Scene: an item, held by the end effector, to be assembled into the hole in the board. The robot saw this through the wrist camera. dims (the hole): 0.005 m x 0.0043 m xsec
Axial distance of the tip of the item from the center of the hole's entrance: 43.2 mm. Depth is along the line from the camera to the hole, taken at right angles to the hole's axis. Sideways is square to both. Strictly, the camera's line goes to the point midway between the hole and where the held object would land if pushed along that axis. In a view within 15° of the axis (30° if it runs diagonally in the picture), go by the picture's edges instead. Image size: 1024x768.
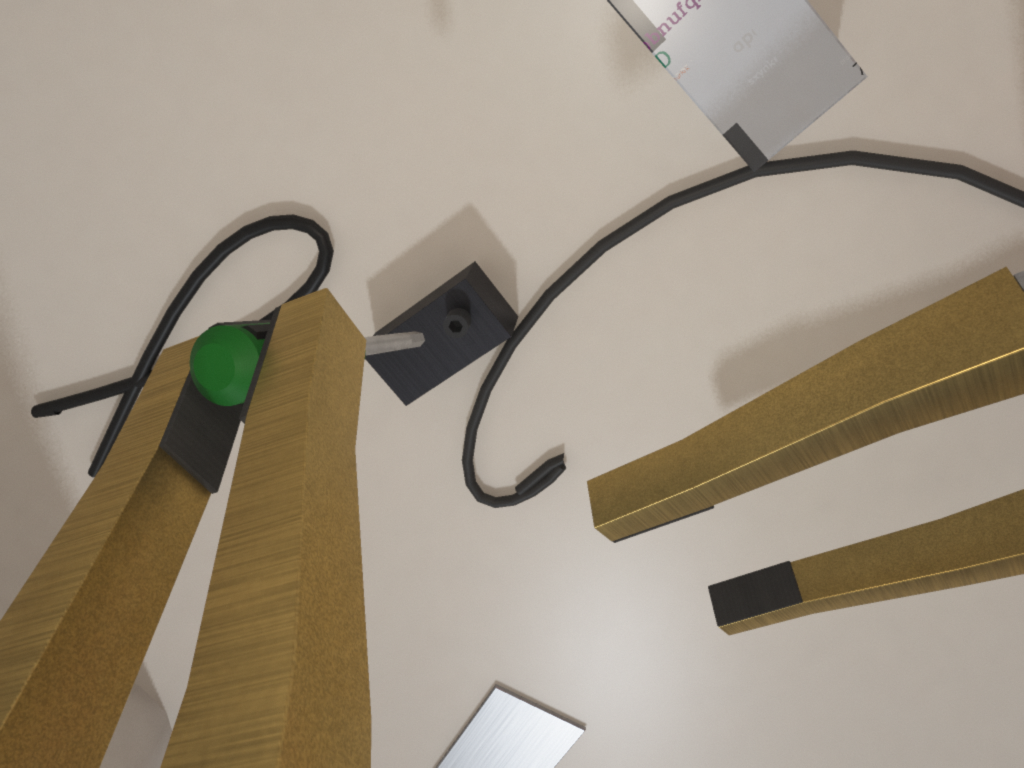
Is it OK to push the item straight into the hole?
No. Tilt the item's tail end 16° to the right and 14° further from the camera, pivoting on its tip. Roll it 15° anticlockwise, as seen from its tail end. Shift the item 8.1 mm to the right and 11.4 mm further from the camera. Then guide it straight in.
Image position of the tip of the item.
(418, 338)
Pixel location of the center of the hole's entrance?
(455, 326)
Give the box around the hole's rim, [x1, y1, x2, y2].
[448, 320, 462, 332]
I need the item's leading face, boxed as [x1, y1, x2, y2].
[411, 331, 425, 346]
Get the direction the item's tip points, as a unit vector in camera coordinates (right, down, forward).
[0.26, -0.10, 0.96]
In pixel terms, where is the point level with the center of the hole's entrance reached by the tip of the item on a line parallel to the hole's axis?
(449, 287)
